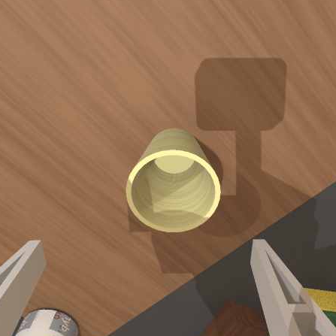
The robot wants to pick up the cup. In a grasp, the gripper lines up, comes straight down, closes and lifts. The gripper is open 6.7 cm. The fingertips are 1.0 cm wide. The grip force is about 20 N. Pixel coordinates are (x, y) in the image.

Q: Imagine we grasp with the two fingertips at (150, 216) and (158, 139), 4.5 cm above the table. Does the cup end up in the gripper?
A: No
